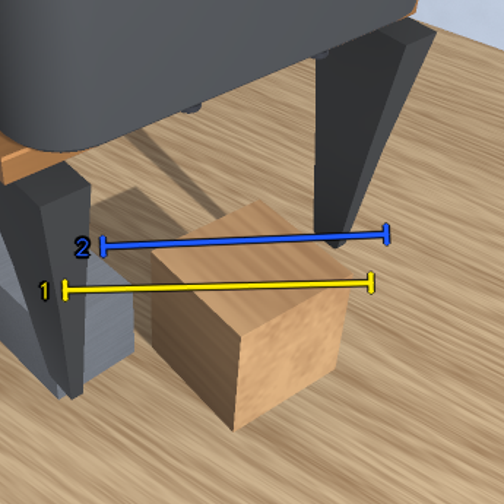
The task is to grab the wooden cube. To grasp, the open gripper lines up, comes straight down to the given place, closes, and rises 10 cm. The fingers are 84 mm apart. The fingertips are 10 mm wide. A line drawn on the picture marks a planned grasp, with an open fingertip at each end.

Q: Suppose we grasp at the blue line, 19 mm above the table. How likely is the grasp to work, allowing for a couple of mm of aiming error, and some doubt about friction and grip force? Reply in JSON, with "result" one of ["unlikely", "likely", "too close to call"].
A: {"result": "unlikely"}
